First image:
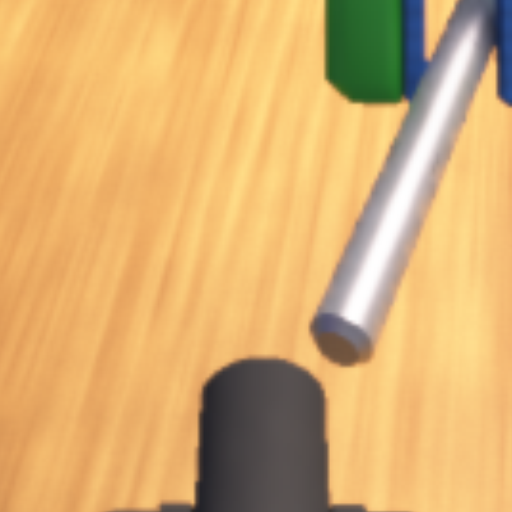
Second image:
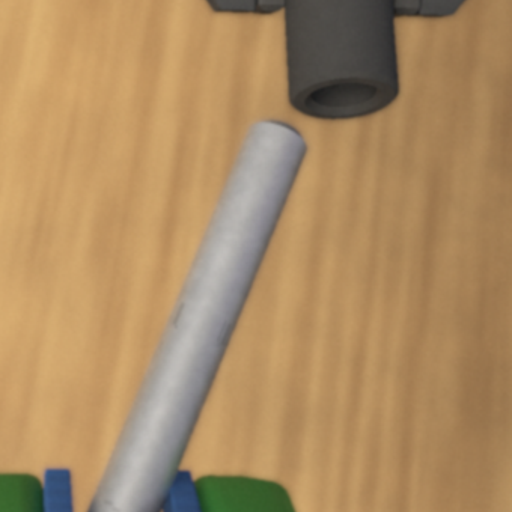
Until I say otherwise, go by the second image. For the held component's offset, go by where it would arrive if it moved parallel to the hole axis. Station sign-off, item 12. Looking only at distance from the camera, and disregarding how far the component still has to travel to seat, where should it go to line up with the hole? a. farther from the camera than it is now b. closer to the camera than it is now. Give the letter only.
a
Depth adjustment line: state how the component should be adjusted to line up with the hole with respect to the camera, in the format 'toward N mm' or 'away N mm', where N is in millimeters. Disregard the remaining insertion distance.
away 2 mm
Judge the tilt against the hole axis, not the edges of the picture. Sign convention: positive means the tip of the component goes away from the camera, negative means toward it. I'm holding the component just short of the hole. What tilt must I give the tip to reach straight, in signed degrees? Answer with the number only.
-6
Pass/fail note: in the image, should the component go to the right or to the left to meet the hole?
To the right
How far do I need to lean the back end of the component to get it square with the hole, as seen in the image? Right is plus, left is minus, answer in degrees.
22°
